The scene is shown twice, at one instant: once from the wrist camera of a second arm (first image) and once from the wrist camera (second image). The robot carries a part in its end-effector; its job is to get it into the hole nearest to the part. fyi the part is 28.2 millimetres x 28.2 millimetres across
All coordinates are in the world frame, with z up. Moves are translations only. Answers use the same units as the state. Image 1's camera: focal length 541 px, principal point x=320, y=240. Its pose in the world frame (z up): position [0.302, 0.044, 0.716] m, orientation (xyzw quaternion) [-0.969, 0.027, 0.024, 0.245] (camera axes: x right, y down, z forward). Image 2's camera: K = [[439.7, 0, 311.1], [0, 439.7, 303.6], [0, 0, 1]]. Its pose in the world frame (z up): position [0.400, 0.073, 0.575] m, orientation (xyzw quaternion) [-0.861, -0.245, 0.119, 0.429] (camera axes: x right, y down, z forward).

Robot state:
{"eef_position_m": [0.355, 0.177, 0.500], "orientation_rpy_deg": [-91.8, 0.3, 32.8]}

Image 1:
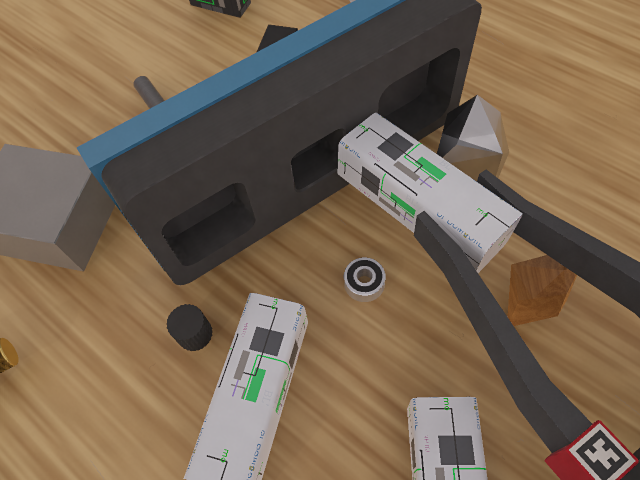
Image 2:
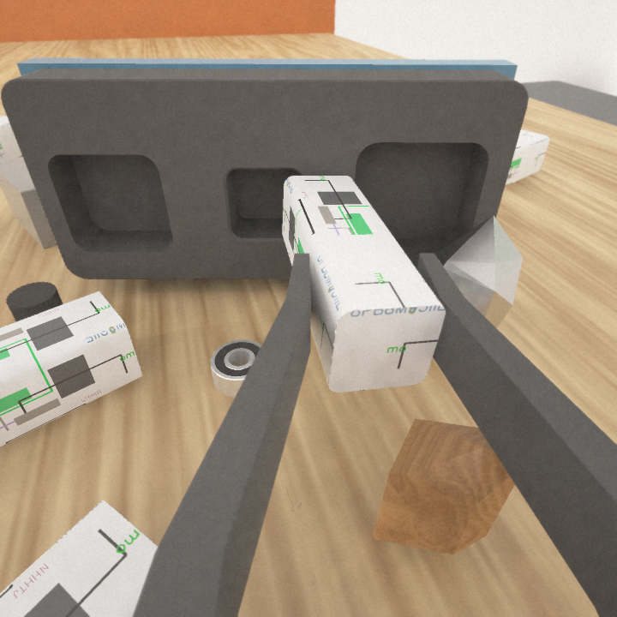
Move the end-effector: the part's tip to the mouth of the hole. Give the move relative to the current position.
[-0.019, -0.009, 0.000]
